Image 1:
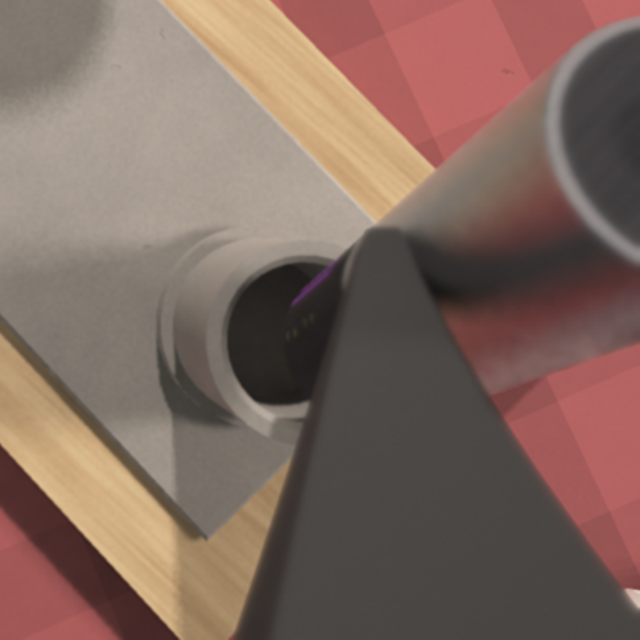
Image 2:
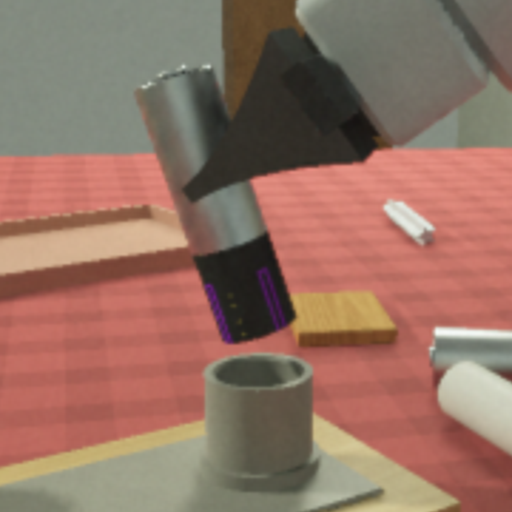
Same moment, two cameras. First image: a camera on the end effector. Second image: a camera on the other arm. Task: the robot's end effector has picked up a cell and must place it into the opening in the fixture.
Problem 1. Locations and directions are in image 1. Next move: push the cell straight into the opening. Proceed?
Not yet. Swing the cell's back end 17° toward the bottom of the picture and 7° further from the camera, pivoting on its tip. Shift the cell 0.15 cm toward the bottom of the picture and 0.34 cm nearer to the camera. Then guide it straight in.
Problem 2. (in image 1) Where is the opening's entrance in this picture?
(308, 342)
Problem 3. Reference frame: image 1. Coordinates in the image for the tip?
(363, 348)
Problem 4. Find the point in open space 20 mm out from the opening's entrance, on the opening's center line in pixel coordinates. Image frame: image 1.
(362, 361)
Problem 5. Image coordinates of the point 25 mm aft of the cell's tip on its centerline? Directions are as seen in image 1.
(439, 302)
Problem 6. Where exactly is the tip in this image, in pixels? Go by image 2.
(260, 329)
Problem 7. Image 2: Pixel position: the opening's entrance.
(258, 370)
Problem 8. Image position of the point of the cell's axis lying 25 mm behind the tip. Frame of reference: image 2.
(230, 242)
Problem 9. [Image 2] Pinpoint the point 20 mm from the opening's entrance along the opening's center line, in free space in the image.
(258, 299)
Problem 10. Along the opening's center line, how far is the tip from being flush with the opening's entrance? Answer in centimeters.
1.06 cm
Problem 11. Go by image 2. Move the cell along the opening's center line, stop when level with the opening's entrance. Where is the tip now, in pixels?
(260, 366)
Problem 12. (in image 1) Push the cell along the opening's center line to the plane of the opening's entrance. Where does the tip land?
(334, 339)
